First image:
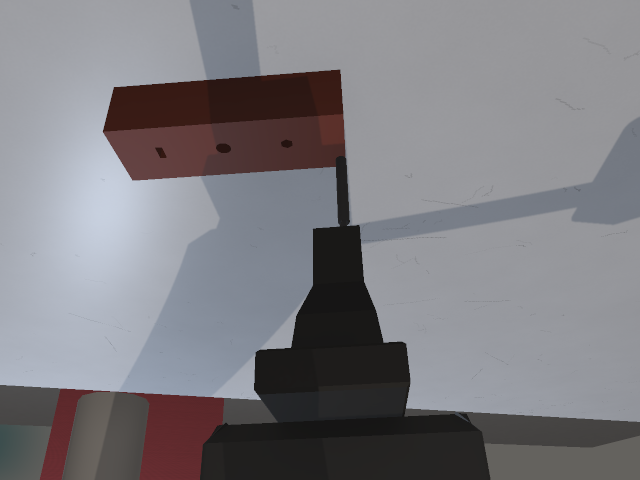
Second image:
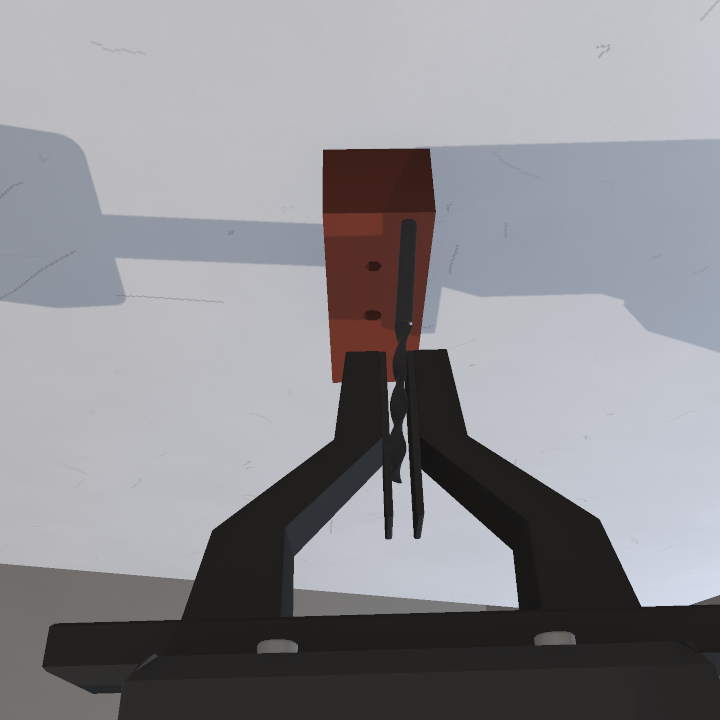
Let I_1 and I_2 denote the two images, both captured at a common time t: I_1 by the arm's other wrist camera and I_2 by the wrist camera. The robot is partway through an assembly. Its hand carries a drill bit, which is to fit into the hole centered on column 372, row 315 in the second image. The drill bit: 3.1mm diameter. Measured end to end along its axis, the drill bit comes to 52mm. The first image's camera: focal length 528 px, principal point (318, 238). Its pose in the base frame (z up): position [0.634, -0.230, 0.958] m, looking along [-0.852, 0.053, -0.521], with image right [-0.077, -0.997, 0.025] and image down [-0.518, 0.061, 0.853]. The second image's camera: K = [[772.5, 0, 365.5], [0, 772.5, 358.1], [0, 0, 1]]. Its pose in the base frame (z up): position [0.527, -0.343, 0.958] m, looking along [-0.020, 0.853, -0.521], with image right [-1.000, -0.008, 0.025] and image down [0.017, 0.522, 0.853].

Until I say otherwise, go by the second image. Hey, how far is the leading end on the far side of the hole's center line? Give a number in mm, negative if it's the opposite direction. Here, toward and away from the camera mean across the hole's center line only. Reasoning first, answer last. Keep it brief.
The second image: leading end at (409, 222), hole at (372, 315)
The first image: leading end at (340, 159), hole at (223, 148)
Let g be the gap along the axis, d the offset away from the second image's camera, and s the offset to the right in the second image
s ≈ 8.6 mm
In the second image it looks -17.4 mm out along the axis: 0.82 g + 0.57 d - 0.02 s = -17.4
In the first image it looks 33.4 mm across the axis (right is positive): -0.94 d + 0.34 s = 33.4
Solving: g = 1.5 mm, d = -32.4 mm
=> -32.4

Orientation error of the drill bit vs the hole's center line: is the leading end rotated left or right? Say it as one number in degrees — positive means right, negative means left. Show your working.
Leading end at (409, 222)
50 mm back along its center line: (396, 465)
If it were straight, that would be at (426, 465)
The difference has a component of 30.2 px left
At about 6.35 px/mm, that's 30.2 / 6.35 = 4.8 mm
Its rear end leans asin(4.8 / 50) = 6° that way, so its leading end points right
=> 6

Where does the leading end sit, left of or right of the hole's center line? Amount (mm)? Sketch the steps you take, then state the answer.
Leading end at (409, 222), hole at (372, 315)
Gap along the axis ≈ 1.4 mm
Pushed straight in, it lands at (408, 217)
Its miss has a component of 41.1 px right
Scale that way ≈ 4.76 px/mm
Offset = 41.1 / 4.76 = 8.6 mm
=> Right, 8.6 mm
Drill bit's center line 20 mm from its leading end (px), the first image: (343, 212)
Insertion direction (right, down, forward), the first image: [-0.02, -0.85, 0.52]
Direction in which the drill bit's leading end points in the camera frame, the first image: [-0.01, -0.80, 0.60]
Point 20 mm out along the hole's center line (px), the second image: (374, 392)
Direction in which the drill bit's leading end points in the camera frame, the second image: [0.07, -0.86, 0.51]
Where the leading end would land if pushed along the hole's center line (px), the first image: (340, 155)

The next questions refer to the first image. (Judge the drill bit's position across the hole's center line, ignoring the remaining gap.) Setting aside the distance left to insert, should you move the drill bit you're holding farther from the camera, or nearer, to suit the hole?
Nearer

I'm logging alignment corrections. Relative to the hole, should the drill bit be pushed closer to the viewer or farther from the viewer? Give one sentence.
It should be pushed closer to the viewer.
